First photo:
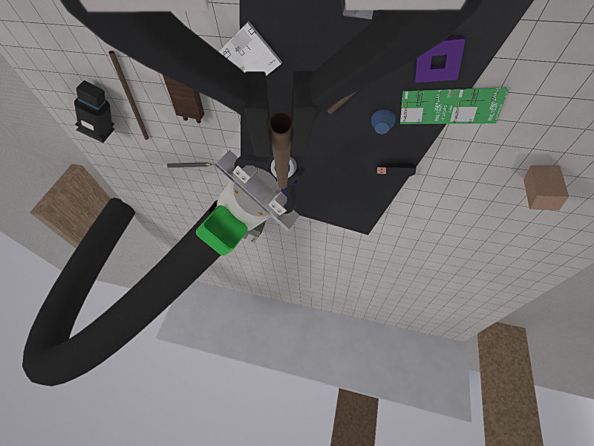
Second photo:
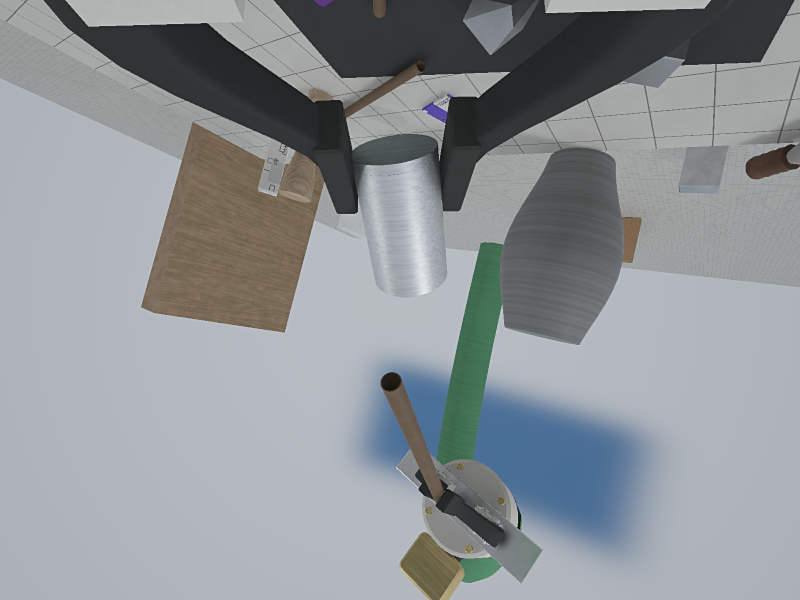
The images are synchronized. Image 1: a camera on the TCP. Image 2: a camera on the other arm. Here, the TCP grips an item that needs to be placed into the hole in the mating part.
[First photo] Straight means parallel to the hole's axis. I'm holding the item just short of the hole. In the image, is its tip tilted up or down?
Down
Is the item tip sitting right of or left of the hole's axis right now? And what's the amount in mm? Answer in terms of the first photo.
right, 4 mm
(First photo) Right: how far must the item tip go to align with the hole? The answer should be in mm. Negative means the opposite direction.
-4
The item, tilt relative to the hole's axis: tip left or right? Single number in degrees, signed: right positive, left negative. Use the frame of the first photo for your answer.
-6.3
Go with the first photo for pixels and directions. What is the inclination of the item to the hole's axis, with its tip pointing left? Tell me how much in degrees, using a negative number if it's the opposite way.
6.3
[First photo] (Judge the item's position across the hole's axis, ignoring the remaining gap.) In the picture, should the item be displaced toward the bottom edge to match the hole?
No
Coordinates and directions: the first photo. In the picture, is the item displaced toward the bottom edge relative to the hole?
Yes
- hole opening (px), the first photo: (282, 167)
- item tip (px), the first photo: (282, 184)
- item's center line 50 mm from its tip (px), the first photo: (282, 172)
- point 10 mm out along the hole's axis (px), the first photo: (280, 168)
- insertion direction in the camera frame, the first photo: [0.08, -0.20, 0.98]
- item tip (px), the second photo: (390, 381)
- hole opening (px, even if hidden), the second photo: (411, 276)
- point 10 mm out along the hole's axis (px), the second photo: (415, 306)
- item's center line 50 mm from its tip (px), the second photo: (416, 442)
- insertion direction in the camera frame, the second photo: [-0.13, -0.79, -0.60]
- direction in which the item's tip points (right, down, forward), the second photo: [-0.19, -0.62, -0.76]
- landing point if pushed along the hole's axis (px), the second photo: (371, 290)
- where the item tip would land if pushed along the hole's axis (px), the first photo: (287, 180)
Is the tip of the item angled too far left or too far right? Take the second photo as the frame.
Too far left
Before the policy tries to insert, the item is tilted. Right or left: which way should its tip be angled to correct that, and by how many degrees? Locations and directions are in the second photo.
Right, 4.9 degrees
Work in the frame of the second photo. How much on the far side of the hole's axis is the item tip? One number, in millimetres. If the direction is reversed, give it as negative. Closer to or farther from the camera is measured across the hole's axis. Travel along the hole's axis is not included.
-4
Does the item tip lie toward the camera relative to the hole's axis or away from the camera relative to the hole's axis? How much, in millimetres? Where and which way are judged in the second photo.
toward, 4 mm
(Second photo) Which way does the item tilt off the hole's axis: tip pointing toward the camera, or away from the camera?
toward
